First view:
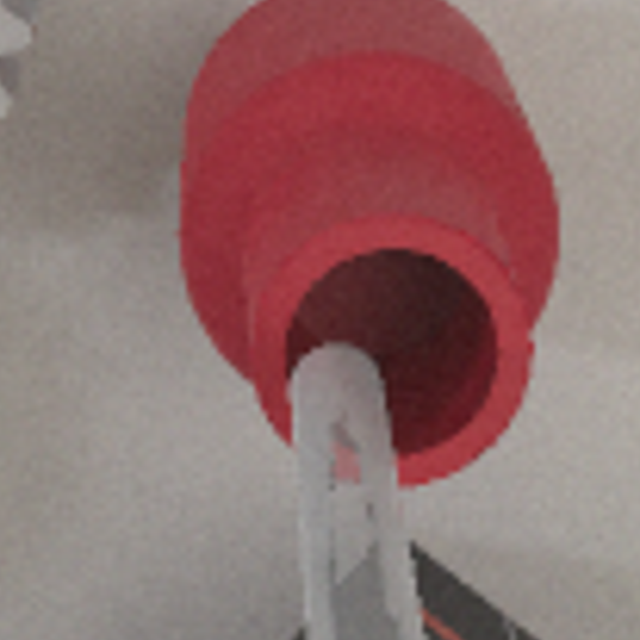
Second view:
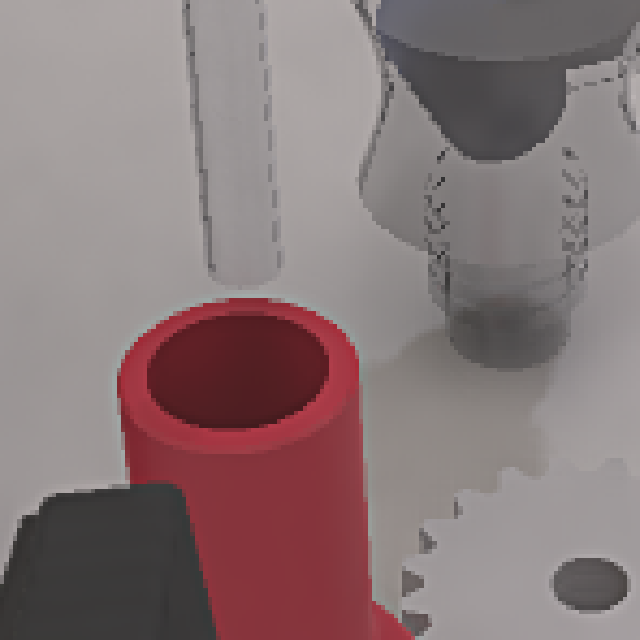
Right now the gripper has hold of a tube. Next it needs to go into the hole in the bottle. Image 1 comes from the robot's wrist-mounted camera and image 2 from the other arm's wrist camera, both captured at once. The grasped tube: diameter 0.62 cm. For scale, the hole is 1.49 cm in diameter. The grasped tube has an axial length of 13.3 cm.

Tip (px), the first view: (335, 389)
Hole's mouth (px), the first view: (391, 353)
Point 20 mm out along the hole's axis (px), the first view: (405, 426)
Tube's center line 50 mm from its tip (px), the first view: (362, 610)
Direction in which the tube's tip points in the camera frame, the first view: [0.03, -0.29, 0.96]
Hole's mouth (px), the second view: (237, 370)
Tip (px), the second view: (244, 265)
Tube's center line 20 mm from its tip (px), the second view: (227, 55)
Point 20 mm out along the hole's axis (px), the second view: (219, 167)
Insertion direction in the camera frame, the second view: [0.03, 0.82, 0.57]
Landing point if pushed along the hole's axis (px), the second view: (251, 338)
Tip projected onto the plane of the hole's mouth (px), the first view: (332, 362)
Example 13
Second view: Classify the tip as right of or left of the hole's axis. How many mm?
Right, 1.3 mm
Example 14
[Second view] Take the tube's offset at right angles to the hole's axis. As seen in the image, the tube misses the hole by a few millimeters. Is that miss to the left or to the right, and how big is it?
To the right, 1.3 mm
